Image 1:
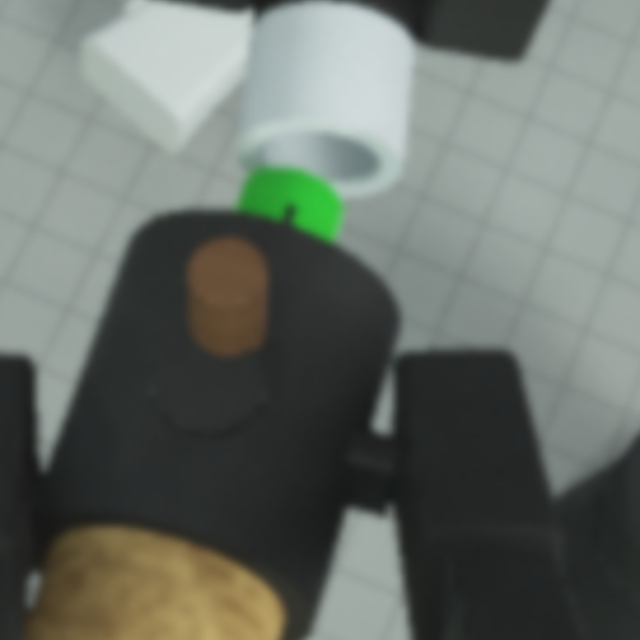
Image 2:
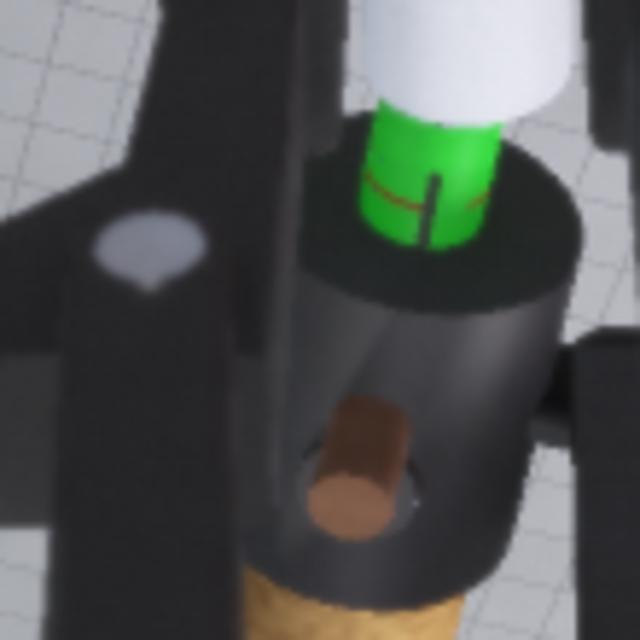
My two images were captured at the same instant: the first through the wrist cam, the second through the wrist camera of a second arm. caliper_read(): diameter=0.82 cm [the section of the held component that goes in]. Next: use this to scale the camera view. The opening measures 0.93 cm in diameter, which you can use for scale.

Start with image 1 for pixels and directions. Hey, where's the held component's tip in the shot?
(294, 195)
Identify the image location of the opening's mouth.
(318, 160)
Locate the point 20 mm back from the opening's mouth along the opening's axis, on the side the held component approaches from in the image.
(291, 396)
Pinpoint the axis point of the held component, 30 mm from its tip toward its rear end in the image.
(184, 530)
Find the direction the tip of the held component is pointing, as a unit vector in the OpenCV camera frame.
[0.27, -0.86, 0.44]
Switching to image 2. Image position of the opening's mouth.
(467, 57)
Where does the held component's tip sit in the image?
(443, 93)
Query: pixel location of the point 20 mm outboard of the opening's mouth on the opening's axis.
(470, 289)
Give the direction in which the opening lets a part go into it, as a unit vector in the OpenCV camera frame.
[-0.01, -0.81, -0.58]
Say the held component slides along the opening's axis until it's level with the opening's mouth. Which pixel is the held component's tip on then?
(443, 55)
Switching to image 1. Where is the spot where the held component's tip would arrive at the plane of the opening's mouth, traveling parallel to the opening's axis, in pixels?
(298, 158)
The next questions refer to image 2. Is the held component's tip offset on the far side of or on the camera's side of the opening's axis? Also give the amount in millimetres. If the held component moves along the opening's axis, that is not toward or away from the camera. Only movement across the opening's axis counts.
0 mm
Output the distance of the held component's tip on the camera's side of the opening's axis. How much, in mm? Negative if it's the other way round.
0
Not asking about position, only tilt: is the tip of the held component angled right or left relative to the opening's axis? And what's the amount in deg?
Right, 10.5°
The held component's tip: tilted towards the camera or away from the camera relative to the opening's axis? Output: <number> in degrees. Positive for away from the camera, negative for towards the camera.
+5.5
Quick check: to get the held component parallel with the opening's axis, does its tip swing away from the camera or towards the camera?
Towards
